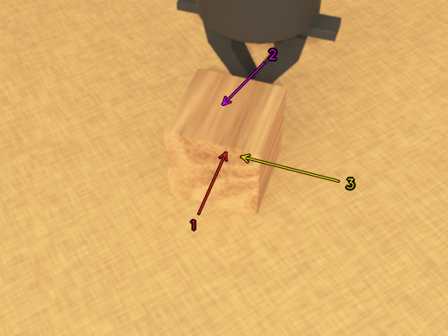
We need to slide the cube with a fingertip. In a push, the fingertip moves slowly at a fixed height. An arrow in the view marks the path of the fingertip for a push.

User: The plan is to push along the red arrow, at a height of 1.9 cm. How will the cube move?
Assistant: It slides along with almost no turn.
